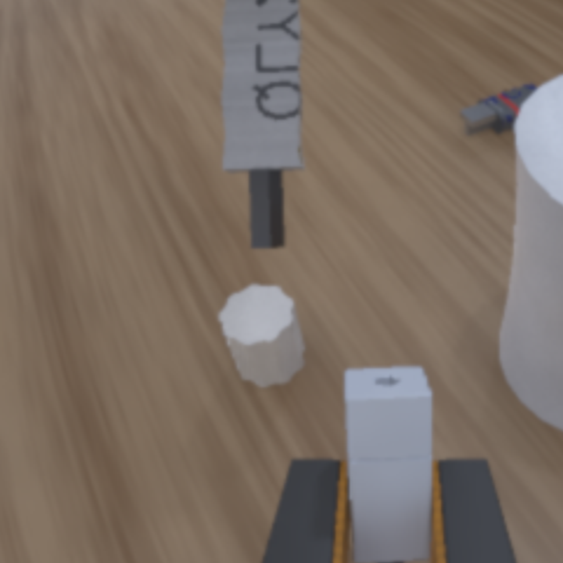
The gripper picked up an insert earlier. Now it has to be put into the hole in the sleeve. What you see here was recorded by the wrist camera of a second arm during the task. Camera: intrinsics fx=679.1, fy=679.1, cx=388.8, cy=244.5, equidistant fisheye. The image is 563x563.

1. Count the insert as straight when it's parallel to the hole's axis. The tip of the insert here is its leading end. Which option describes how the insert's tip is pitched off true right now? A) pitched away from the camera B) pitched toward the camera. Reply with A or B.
B
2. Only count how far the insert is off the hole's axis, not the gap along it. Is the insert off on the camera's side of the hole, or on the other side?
the camera's side
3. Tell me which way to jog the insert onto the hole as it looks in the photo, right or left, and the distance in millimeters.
Right, 15 millimeters
